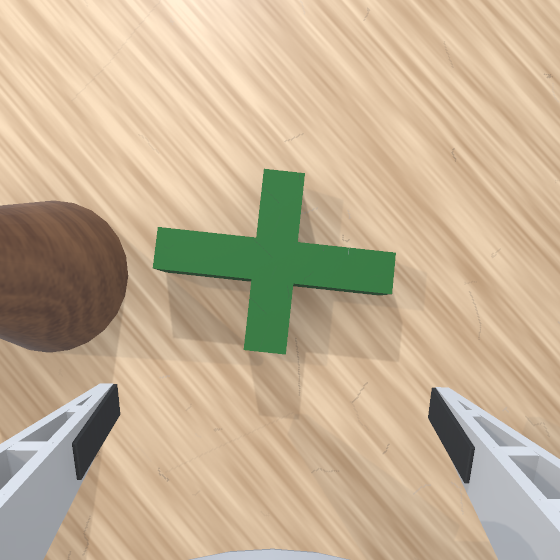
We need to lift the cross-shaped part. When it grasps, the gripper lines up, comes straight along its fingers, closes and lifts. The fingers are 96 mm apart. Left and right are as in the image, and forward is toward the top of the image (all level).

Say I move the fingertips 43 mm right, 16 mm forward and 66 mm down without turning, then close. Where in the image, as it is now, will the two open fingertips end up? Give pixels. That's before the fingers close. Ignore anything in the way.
(264, 332) and (471, 335)

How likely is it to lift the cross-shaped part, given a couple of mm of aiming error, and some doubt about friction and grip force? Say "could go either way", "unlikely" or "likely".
unlikely

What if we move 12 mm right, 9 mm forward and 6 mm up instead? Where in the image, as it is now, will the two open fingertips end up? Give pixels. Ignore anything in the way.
(153, 372) and (475, 375)
